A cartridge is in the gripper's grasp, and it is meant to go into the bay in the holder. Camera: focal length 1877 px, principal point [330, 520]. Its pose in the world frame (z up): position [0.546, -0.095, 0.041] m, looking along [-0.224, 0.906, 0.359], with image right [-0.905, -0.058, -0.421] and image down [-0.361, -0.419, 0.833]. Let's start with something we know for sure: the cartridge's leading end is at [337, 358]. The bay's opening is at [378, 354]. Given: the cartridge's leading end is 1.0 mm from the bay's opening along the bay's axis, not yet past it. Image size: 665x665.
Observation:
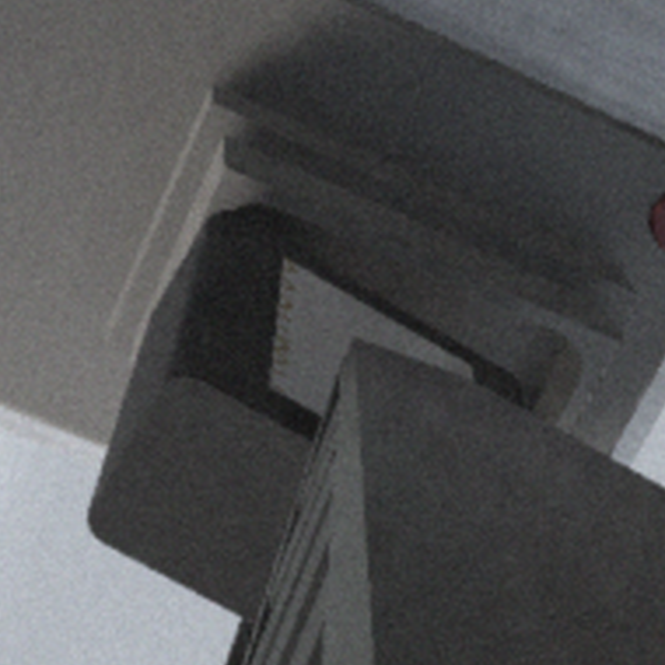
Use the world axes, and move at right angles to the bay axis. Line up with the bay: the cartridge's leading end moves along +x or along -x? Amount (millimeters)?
-x, 3 mm
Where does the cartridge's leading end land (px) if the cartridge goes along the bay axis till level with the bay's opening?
[336, 354]
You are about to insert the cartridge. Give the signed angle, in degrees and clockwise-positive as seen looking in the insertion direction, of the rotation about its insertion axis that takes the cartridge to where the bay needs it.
-6°
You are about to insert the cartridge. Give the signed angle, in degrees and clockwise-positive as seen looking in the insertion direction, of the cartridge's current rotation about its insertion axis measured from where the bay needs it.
+6°
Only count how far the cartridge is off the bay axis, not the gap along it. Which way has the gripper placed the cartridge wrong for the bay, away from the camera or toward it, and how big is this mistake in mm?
Toward the camera, 1 mm.
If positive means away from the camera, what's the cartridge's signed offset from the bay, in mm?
-1 mm
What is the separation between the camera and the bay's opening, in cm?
15.3 cm
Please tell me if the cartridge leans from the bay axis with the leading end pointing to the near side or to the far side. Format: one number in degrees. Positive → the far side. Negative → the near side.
+2
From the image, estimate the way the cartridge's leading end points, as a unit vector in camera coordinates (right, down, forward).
[0.01, -0.39, 0.92]
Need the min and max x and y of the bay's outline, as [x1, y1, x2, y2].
[157, 189, 597, 507]
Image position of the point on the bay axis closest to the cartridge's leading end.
[379, 358]
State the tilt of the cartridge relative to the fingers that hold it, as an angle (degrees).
0°
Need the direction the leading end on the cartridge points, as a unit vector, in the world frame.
[-0.07, 1.00, 0.00]
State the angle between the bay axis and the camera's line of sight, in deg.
20°
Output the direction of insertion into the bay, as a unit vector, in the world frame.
[-0.01, 1.00, 0.00]
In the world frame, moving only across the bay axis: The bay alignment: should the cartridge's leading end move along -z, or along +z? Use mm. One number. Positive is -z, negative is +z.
+1
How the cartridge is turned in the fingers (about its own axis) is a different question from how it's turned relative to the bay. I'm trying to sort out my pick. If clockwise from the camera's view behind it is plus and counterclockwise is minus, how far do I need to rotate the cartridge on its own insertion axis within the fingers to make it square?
-10°
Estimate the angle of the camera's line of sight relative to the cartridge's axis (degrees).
18°
